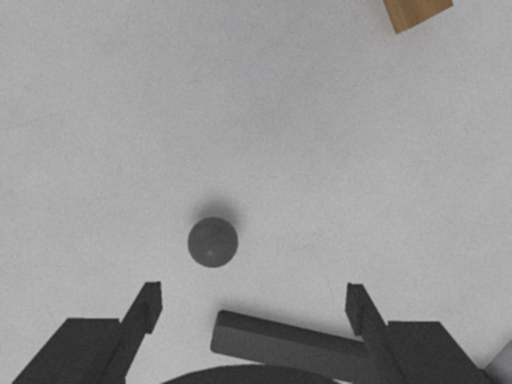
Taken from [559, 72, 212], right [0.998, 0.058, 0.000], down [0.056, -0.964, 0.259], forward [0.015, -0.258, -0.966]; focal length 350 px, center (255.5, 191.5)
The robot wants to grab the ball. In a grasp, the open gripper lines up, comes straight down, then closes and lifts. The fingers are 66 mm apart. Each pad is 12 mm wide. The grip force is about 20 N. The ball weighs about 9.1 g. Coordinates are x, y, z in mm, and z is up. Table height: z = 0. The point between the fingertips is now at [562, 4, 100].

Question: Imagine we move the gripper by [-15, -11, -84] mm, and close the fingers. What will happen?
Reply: It's held firmly, and lifts cleanly.

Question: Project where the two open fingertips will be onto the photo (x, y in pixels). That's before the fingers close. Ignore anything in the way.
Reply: [173, 233] and [283, 234]

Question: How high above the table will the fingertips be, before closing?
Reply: 16 mm

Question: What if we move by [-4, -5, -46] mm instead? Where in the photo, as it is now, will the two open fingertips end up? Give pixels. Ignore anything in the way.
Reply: [178, 253] and [312, 254]

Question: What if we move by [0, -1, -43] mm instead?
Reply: [185, 247] and [323, 248]

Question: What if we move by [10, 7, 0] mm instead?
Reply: [191, 279] and [377, 280]

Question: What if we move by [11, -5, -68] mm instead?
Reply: [215, 236] and [334, 237]
